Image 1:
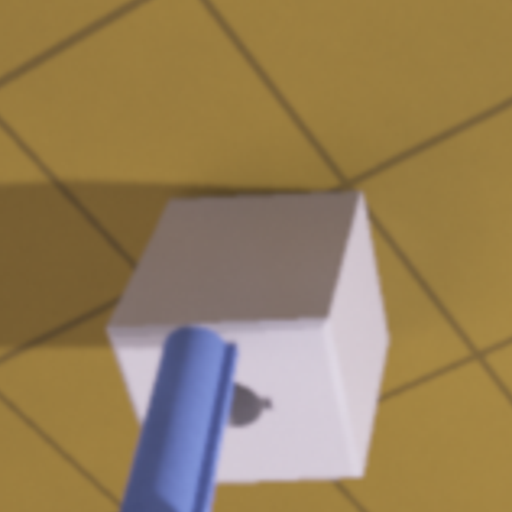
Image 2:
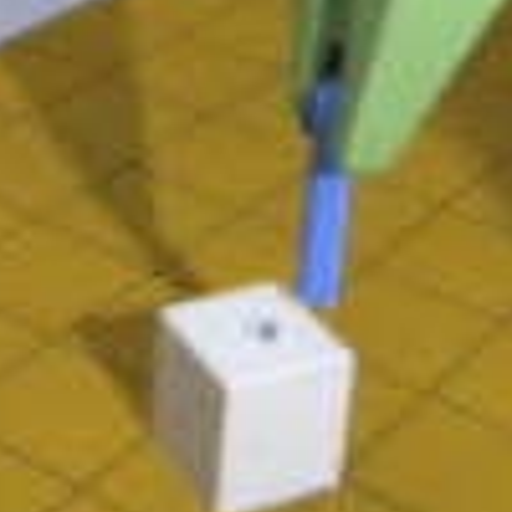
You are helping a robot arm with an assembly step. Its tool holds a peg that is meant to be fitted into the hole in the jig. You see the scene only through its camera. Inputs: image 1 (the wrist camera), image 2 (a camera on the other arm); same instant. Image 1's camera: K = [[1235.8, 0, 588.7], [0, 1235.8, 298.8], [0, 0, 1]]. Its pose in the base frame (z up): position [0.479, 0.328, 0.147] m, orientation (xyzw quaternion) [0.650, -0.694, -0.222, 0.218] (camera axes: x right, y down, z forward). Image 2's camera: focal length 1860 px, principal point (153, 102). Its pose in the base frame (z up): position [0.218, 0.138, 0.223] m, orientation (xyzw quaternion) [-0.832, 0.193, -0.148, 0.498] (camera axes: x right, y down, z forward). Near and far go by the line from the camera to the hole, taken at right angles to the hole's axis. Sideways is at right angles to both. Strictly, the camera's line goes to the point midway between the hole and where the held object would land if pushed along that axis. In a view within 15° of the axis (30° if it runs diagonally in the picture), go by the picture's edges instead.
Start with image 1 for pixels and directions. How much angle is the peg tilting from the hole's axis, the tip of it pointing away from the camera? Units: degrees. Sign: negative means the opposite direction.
-1.4
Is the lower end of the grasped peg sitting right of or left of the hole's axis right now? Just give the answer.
left
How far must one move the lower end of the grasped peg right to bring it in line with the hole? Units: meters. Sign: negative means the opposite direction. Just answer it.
0.0062
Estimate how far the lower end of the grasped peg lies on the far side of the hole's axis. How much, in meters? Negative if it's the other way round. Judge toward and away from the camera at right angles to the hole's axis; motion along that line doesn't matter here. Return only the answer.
-0.0109
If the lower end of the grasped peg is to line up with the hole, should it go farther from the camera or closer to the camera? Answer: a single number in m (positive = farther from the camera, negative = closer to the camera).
0.0109
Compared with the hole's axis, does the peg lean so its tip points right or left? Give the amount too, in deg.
left, 5.5°
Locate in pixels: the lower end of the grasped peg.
(196, 347)
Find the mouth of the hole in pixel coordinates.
(232, 404)
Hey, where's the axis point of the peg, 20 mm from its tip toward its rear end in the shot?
(167, 475)
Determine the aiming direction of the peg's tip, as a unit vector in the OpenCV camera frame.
[-0.09, -0.64, 0.77]
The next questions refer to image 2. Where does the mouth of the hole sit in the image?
(257, 326)
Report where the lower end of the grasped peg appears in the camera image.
(315, 292)
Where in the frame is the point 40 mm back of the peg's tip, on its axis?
(333, 113)
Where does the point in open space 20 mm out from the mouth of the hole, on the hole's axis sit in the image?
(266, 234)
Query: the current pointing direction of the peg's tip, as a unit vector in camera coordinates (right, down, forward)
[-0.03, 0.84, 0.54]
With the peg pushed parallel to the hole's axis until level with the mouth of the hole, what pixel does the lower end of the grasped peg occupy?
(313, 310)
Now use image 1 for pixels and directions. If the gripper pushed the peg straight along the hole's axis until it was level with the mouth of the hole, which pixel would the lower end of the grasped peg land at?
(204, 325)
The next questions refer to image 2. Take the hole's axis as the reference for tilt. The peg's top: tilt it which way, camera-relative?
Away from the camera.
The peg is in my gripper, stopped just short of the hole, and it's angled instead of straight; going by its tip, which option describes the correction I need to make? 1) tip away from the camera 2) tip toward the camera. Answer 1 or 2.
2
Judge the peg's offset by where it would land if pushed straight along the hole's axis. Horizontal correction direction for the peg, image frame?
left
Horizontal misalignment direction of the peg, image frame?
right
